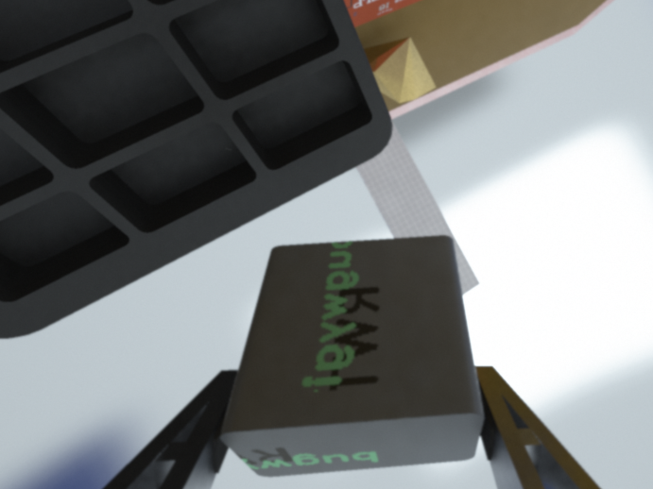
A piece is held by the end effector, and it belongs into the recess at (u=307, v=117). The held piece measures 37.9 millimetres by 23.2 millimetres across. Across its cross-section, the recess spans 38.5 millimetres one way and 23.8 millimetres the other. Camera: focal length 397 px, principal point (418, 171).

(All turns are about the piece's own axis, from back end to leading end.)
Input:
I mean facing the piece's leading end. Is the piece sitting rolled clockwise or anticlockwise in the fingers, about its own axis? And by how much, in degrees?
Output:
7° clockwise
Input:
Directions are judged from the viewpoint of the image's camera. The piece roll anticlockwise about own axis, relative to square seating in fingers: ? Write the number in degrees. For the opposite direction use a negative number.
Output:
7
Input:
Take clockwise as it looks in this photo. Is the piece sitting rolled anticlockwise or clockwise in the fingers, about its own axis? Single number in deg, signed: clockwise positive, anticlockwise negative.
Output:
-7
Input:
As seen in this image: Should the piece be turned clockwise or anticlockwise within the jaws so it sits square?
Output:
Clockwise
